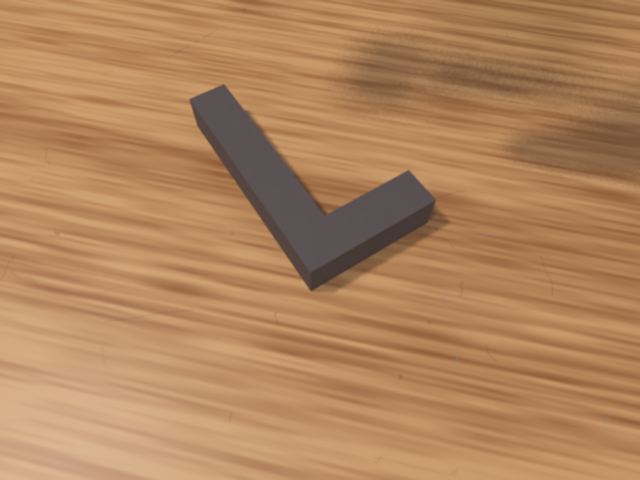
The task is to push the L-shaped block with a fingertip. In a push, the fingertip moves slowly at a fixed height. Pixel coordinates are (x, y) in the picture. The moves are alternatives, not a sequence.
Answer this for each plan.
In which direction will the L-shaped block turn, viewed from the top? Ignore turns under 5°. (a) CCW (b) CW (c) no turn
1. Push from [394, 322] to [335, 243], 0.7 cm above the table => c
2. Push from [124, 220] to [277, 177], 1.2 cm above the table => b
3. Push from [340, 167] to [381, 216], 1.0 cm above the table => b
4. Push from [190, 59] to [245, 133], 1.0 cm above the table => c
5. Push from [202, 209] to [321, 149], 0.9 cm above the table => b
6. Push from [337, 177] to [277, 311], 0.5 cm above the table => b
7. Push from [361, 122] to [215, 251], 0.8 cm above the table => a
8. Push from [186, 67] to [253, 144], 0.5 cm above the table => c
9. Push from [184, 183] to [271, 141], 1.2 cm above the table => b
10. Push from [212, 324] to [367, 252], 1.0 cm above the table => a
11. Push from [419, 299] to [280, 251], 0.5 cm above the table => b
